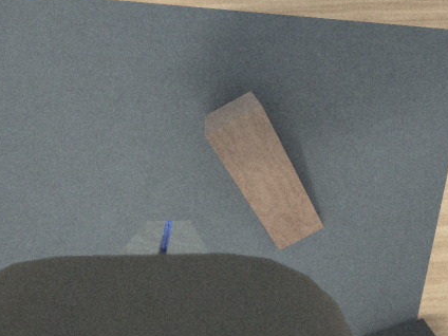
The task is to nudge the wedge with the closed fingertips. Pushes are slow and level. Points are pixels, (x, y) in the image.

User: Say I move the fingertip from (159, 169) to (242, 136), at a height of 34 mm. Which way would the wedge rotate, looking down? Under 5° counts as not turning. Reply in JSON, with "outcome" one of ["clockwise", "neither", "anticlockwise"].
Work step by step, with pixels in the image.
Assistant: In the image, it goes mostly right.
The center of mass is at (257, 160). Projected to the push's height, it's at (261, 169).
The push's line passes above the center of mass.
Pushing right, above the center of mass, turns it clockwise.
Answer: {"outcome": "clockwise"}
